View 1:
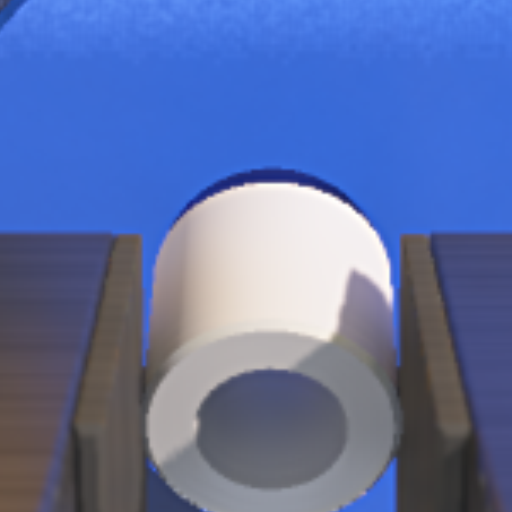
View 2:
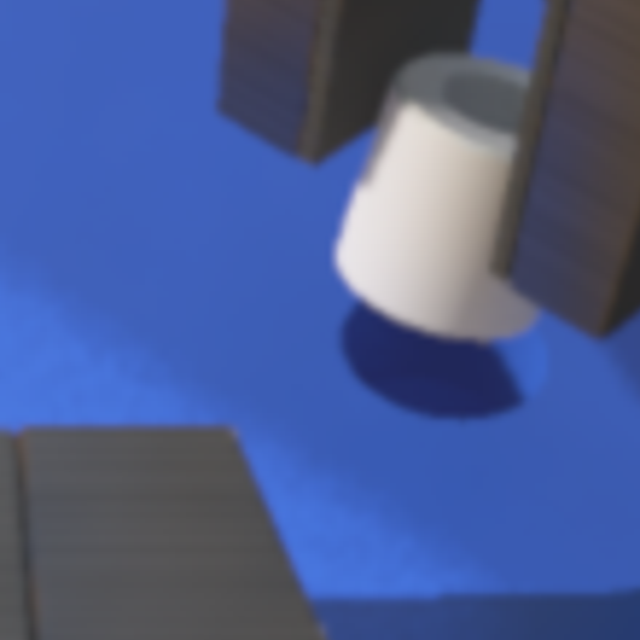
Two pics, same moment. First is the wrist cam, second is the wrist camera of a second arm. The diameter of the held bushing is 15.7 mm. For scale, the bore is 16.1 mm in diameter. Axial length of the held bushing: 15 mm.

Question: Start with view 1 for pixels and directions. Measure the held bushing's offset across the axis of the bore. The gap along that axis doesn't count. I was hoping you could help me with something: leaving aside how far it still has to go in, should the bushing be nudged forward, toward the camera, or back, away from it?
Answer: back

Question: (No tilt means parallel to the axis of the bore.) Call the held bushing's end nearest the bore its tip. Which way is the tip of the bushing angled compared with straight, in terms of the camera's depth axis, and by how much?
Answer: Toward the camera, 14°

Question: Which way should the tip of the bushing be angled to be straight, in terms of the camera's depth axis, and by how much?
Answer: Away from the camera, 14°

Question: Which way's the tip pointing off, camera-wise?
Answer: Toward the camera.
